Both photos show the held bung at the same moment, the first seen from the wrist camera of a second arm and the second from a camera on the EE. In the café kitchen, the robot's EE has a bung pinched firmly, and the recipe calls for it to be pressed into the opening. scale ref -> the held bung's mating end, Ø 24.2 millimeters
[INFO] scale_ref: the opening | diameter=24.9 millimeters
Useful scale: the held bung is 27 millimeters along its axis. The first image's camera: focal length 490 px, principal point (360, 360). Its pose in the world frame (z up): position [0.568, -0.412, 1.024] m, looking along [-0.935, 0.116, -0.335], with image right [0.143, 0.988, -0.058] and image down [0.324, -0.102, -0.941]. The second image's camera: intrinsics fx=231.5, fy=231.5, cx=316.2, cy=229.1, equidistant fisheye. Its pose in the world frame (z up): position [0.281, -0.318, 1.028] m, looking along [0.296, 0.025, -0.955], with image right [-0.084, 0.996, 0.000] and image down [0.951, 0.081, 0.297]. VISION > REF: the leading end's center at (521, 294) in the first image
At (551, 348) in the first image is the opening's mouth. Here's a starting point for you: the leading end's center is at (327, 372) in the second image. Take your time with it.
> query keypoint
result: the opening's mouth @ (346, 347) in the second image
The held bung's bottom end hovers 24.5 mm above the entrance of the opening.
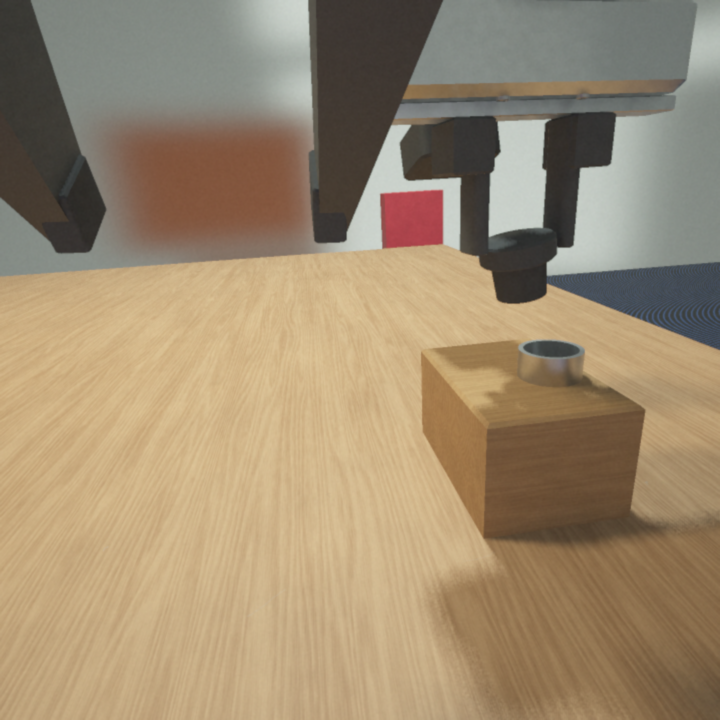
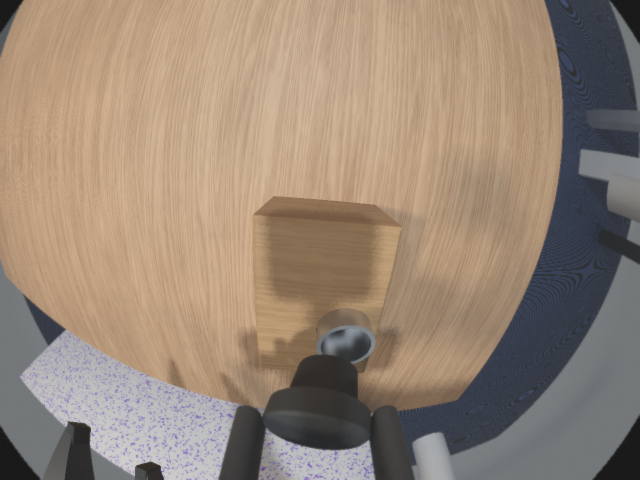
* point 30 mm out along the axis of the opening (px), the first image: (555, 285)
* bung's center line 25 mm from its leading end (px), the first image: (516, 242)
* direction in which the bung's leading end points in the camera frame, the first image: [0.23, 0.88, 0.41]
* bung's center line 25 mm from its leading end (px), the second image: (315, 430)
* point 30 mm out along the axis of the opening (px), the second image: (353, 397)
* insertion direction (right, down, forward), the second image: [0.00, -0.30, 0.95]
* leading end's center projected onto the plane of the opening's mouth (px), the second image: (325, 331)
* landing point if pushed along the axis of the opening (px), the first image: (518, 344)
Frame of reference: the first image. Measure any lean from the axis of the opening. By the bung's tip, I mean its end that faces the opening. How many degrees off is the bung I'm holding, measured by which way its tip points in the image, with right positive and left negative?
8°
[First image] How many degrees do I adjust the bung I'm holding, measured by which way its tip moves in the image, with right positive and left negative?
-8°
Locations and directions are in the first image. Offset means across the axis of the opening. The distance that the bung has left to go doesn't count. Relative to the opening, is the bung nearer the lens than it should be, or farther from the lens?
Farther
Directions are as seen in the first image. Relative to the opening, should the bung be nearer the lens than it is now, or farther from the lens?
Nearer
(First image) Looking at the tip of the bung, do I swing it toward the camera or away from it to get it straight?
Toward
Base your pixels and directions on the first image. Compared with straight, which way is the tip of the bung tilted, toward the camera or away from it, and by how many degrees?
Away from the camera, 8°
